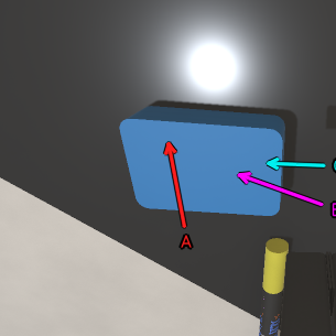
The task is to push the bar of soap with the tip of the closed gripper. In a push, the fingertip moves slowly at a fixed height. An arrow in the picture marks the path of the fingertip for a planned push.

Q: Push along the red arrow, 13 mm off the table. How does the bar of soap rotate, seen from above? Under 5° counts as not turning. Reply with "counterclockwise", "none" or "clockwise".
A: clockwise
